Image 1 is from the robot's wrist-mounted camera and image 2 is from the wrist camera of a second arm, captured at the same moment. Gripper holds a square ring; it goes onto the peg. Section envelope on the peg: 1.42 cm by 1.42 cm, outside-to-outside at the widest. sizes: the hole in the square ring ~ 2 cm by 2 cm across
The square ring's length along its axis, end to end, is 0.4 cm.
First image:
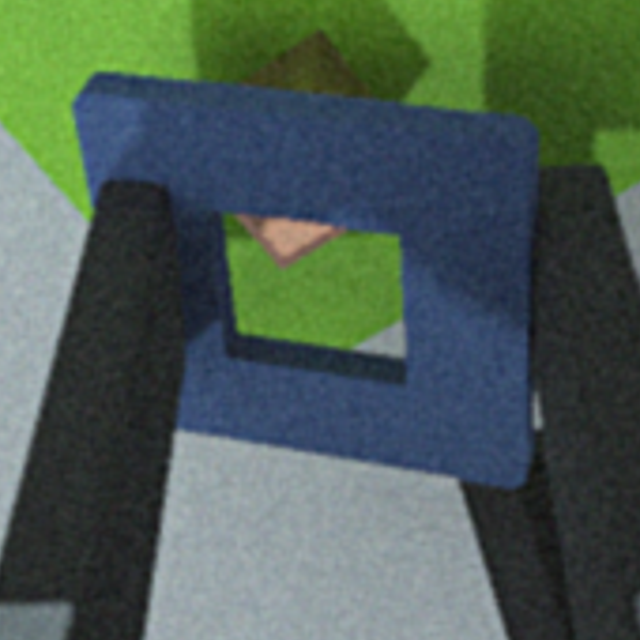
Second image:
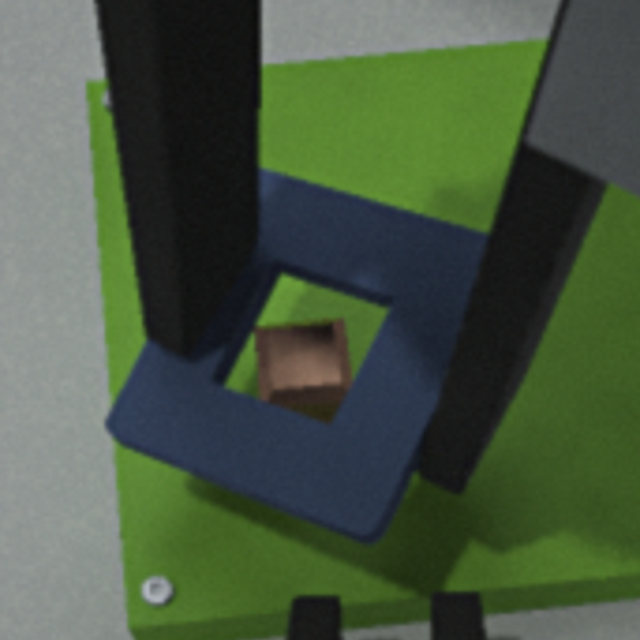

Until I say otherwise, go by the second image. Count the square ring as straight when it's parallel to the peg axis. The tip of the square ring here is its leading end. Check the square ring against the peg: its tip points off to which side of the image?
Right
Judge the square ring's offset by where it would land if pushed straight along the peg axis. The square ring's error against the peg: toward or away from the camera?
Toward
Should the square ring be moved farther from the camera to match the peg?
Yes
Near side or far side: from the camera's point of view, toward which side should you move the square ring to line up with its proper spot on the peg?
Far side
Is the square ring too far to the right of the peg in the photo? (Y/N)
Y
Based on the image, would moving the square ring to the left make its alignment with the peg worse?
No
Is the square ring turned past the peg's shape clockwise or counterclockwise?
clockwise
